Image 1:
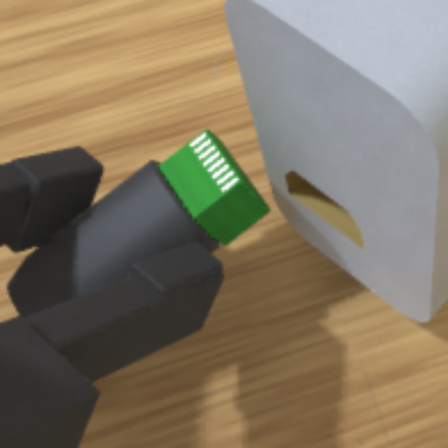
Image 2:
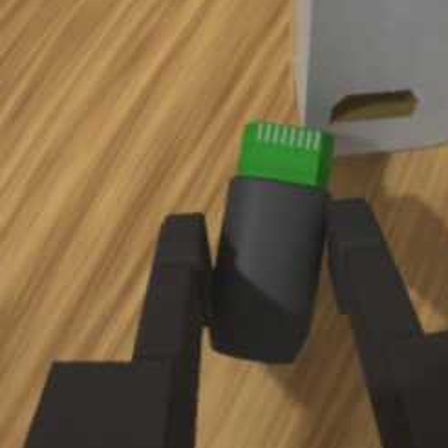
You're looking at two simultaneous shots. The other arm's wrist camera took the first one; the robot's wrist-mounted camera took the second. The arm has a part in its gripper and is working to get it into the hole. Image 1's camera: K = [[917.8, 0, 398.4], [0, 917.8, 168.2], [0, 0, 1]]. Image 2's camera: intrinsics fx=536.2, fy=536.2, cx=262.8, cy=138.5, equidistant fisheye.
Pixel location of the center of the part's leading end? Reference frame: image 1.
(235, 165)

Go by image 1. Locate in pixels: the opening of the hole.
(323, 206)

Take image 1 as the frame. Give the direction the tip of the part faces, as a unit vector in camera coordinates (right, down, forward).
[0.79, -0.62, 0.05]

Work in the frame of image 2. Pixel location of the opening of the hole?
(375, 106)

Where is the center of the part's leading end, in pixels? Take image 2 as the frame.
(289, 131)

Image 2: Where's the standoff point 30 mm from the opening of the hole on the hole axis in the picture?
(399, 238)

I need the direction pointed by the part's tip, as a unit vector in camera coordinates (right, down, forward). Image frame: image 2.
[0.16, -0.97, 0.18]

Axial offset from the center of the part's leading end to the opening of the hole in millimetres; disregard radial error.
4.1 mm

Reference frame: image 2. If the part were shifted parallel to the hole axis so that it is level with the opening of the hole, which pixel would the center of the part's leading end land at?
(287, 114)

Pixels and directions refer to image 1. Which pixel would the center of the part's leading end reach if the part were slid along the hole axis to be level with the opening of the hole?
(249, 151)

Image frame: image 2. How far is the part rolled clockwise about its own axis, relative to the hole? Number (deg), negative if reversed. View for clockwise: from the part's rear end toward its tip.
0

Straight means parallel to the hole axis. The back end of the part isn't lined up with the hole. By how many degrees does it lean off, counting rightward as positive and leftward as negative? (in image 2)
-17°

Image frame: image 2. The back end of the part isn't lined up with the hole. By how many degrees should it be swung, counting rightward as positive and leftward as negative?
+17°

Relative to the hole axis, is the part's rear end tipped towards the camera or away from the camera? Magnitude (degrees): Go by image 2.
13 degrees away

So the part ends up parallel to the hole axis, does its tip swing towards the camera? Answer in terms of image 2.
No
